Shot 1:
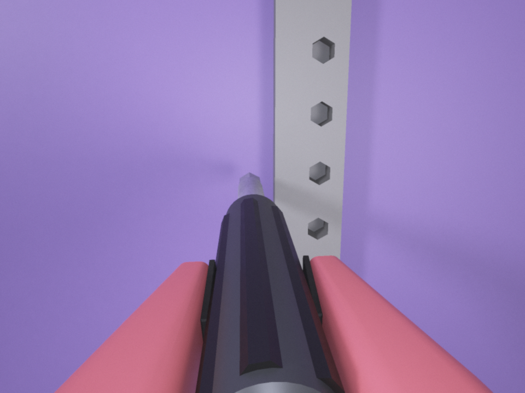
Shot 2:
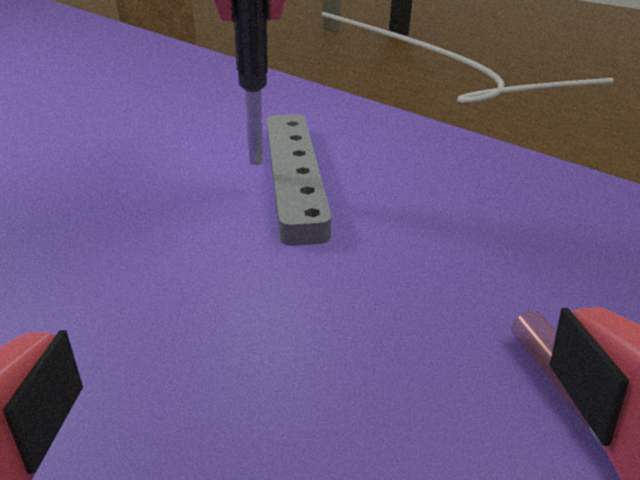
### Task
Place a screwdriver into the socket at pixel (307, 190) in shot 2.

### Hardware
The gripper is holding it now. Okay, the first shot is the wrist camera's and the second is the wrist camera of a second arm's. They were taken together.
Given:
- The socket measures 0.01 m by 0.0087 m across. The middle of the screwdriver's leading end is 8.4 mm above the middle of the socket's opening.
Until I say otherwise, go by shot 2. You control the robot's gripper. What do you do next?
Shift the screwdriver 30.0 mm right and 20.5 mm to the near side. Then push it straight in.
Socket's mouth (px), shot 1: [318, 228]
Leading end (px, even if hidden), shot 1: [249, 183]
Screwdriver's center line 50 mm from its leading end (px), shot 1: [253, 222]
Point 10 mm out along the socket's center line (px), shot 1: [321, 236]
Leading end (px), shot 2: [255, 162]
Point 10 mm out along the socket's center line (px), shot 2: [307, 175]
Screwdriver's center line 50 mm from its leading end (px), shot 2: [252, 81]
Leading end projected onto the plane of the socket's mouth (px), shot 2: [256, 174]
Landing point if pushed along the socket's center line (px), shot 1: [249, 179]
